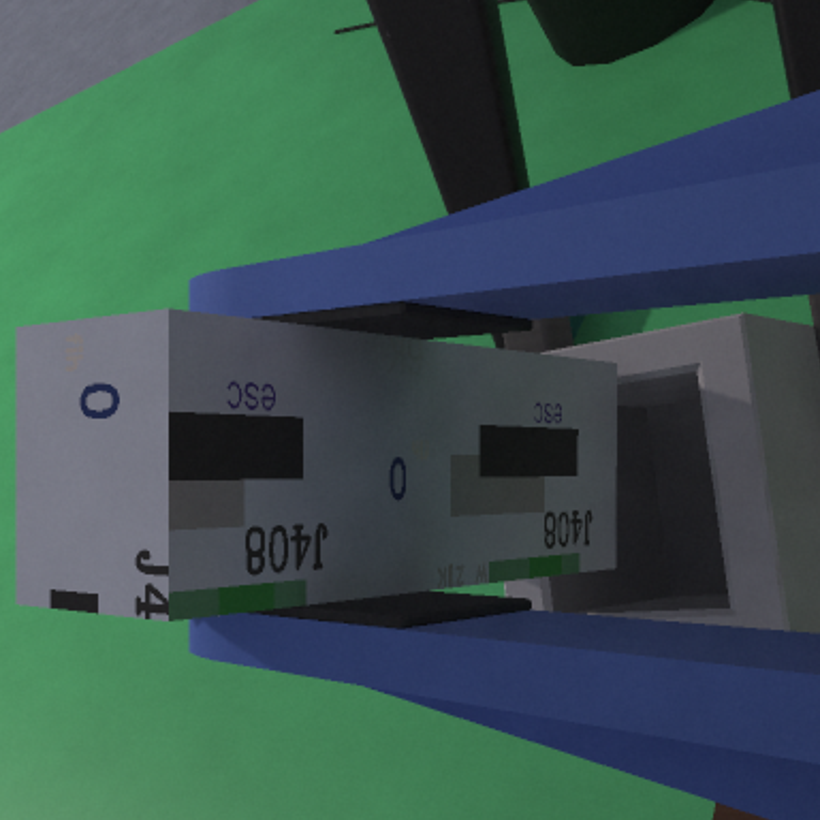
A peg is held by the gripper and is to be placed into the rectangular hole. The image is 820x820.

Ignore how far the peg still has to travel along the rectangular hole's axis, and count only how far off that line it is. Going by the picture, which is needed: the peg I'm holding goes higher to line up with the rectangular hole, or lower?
lower

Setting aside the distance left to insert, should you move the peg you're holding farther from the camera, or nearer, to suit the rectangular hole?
Nearer

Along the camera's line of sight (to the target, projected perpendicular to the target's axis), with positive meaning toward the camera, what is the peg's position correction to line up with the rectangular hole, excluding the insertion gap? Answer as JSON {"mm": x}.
{"mm": 8.3}

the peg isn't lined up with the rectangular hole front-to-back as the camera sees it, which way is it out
back, away from the camera

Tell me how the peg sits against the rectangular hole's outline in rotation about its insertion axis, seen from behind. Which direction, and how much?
Clockwise, 7 degrees

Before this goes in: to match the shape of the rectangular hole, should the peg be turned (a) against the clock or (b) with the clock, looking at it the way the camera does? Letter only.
a
